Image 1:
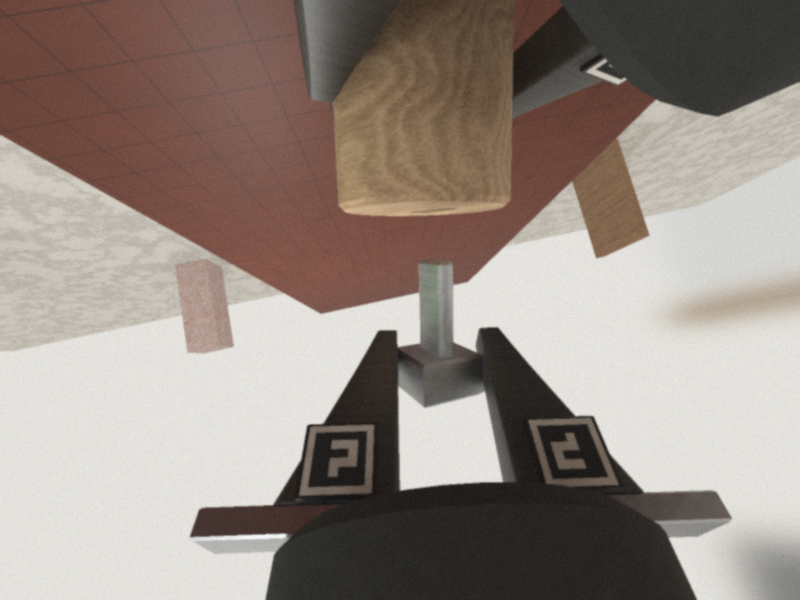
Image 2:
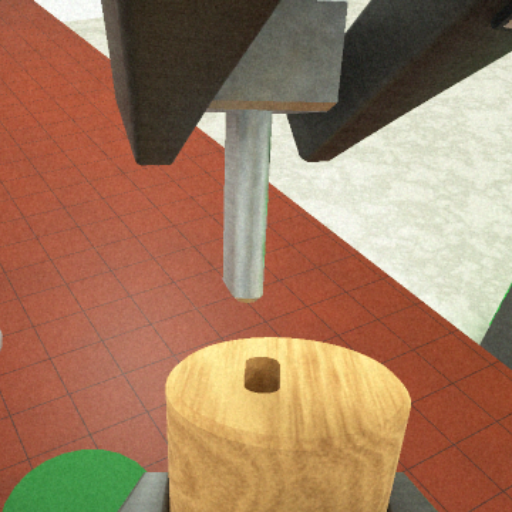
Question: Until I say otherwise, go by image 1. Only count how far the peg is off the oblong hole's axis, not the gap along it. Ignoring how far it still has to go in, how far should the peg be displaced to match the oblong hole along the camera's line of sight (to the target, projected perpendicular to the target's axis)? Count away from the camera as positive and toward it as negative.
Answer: -6.2 mm
